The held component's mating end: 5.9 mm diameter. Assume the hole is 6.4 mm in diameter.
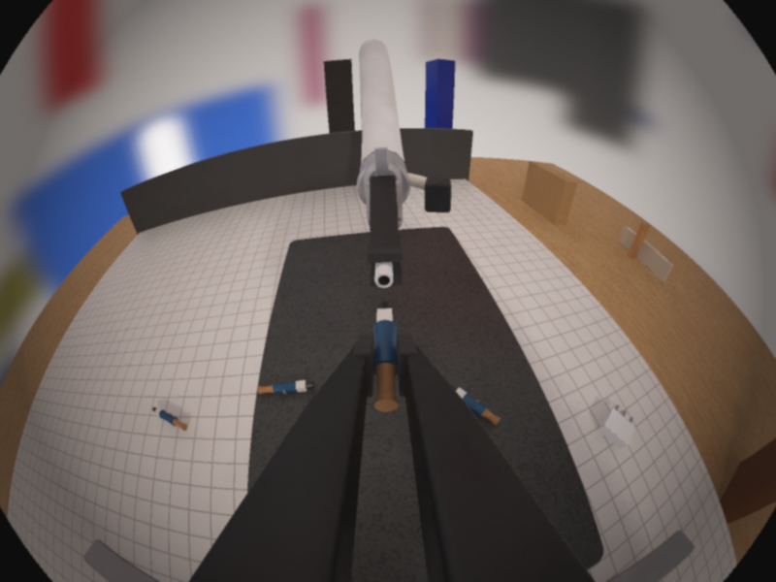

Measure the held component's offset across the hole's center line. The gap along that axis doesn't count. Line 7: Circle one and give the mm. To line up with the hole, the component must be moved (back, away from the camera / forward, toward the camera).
Forward, toward the camera, 8.7 mm

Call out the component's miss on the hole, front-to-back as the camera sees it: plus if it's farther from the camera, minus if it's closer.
+8.7 mm
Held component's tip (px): (384, 306)
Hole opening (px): (384, 280)
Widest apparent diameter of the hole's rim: 12 px
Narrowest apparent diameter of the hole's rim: 10 px
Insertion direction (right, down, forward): [-0.02, -0.56, 0.83]

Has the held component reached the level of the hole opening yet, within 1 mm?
No
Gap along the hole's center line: 10.3 mm
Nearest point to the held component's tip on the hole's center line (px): (384, 291)
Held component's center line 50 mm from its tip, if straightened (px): (385, 388)
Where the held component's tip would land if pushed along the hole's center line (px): (384, 294)
